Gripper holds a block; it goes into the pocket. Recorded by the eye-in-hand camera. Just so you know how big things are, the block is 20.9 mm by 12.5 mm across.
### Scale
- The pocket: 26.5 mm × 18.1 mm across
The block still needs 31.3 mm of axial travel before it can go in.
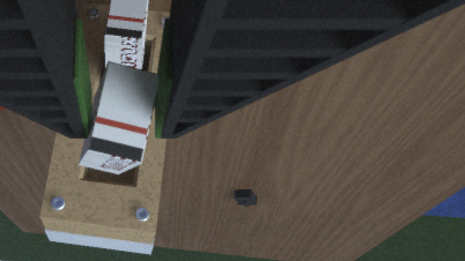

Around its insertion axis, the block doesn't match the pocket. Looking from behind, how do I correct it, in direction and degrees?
Counter-clockwise by 4°
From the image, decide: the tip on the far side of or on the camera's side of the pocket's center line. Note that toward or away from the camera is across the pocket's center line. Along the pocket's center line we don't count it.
Camera's side
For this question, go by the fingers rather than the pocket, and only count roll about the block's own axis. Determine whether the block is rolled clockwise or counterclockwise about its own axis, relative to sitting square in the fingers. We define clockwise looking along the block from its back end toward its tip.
Clockwise
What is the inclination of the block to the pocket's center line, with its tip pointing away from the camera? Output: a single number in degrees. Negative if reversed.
17
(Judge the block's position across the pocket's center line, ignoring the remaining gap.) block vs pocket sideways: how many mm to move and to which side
2 mm, right
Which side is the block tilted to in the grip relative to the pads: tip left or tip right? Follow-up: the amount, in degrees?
Left, 7°
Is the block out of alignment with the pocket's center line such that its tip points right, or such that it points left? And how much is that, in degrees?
Left, 6°
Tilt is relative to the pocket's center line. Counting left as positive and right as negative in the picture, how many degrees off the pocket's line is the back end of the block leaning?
-6°
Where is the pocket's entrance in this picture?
[113, 146]
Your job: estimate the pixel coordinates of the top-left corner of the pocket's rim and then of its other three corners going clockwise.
[94, 110], [142, 116], [133, 183], [82, 176]
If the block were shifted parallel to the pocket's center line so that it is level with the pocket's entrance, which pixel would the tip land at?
[107, 171]
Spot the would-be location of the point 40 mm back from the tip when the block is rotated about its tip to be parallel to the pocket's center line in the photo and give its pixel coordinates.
[103, 68]
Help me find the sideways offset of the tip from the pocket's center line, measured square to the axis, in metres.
0.010 m
